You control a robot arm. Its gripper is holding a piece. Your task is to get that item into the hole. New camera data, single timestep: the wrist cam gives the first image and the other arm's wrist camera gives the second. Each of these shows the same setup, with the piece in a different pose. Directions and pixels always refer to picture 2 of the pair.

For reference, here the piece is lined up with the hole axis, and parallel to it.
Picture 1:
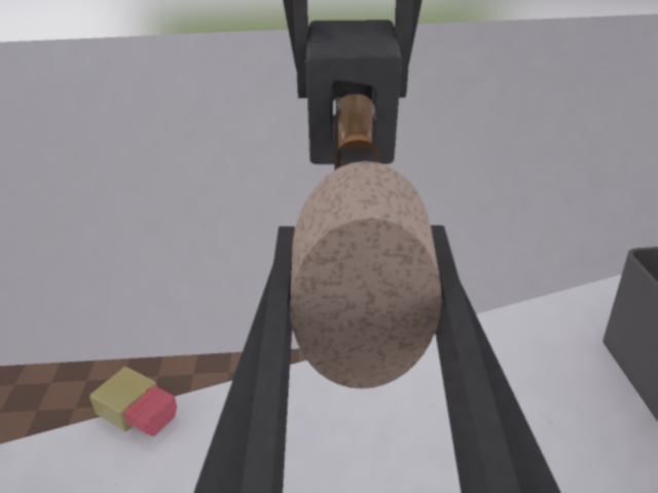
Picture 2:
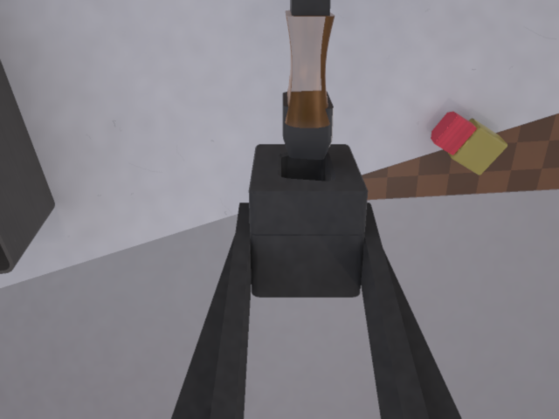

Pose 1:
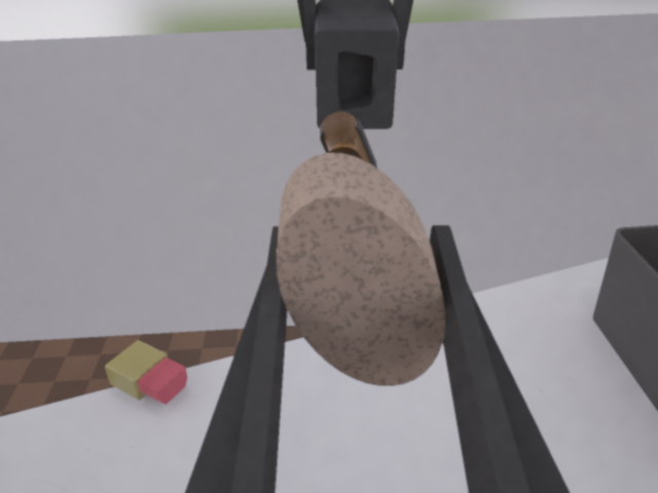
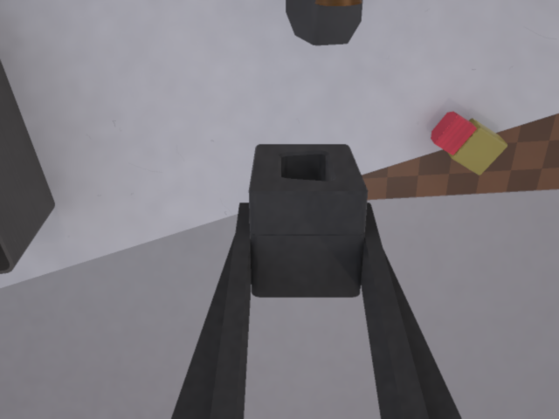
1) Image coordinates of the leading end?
[319, 38]

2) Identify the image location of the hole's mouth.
[305, 164]

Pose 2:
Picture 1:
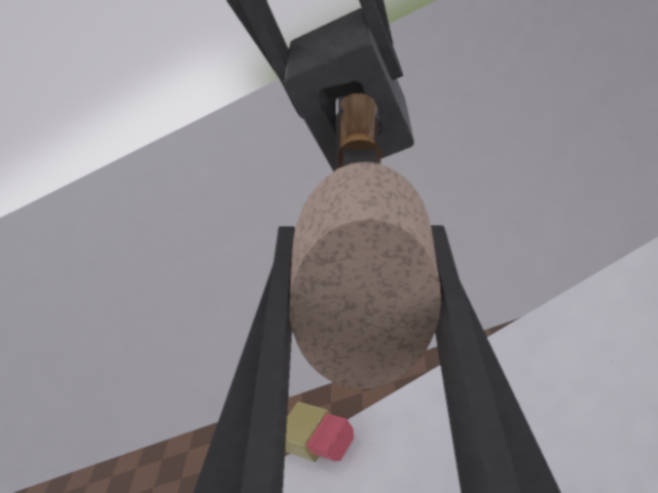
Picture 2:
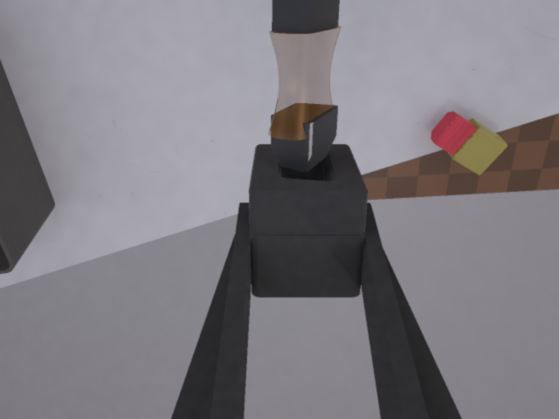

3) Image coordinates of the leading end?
[302, 161]

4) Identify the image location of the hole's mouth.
[305, 164]

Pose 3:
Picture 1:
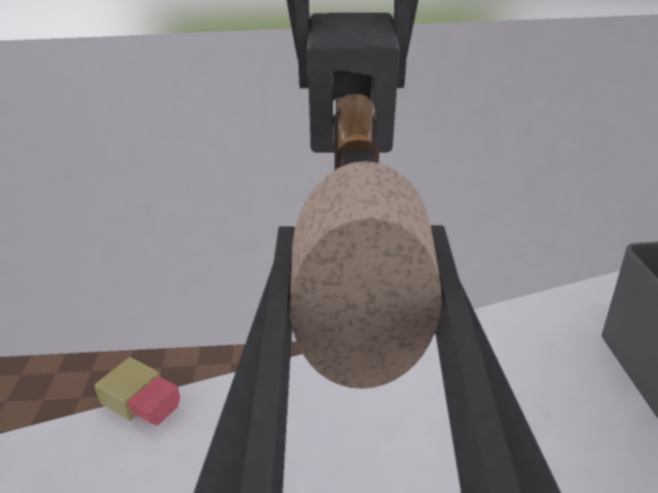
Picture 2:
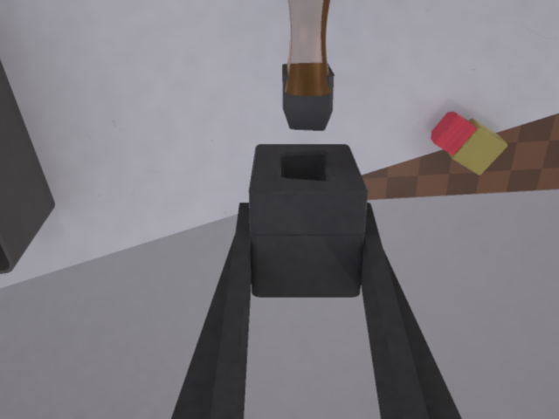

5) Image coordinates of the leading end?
[306, 122]

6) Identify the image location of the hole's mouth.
[305, 164]

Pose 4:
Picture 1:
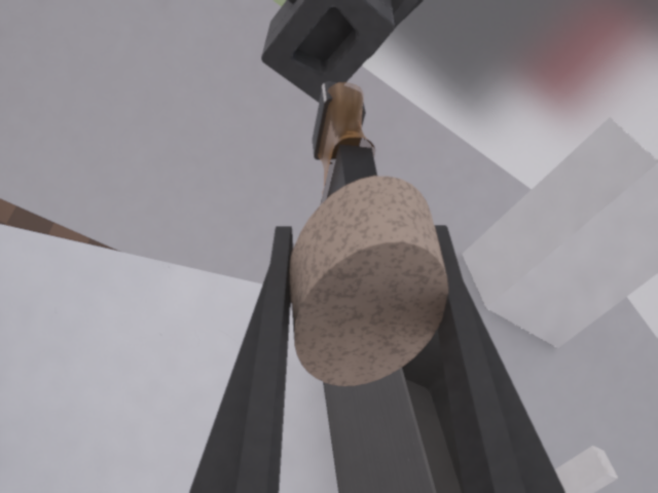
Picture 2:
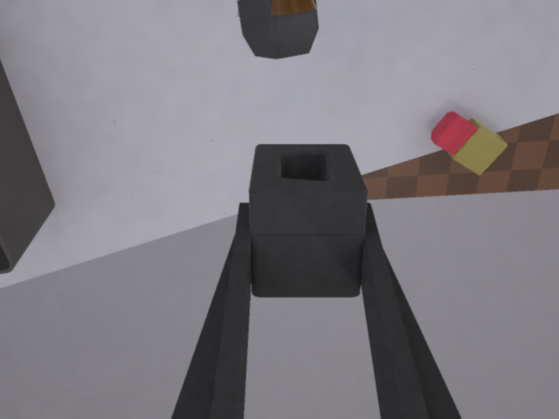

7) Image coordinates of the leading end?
[279, 54]

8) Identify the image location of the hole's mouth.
[305, 164]
